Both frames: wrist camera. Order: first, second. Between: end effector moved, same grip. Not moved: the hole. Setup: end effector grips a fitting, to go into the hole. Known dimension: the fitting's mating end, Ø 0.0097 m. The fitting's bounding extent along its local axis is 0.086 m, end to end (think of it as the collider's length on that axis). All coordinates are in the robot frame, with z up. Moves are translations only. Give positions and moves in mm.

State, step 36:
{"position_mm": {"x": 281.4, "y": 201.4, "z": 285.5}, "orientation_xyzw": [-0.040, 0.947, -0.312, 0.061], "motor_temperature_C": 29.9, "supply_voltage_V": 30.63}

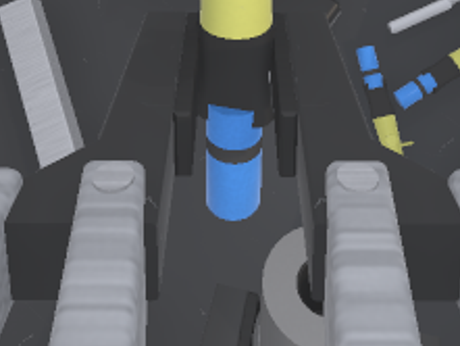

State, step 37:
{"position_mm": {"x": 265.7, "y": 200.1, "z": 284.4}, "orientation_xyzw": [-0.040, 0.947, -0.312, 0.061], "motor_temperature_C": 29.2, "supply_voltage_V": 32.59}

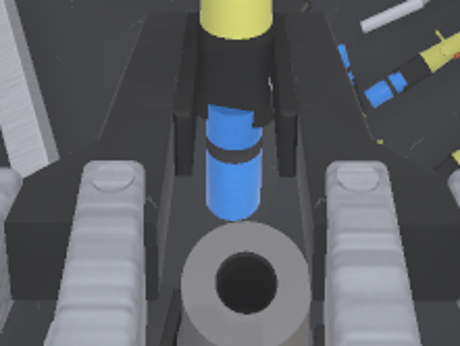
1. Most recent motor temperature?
29.2 C
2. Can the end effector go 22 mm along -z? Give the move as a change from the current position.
{"x": 0.0, "y": 0.0, "z": -22.0}
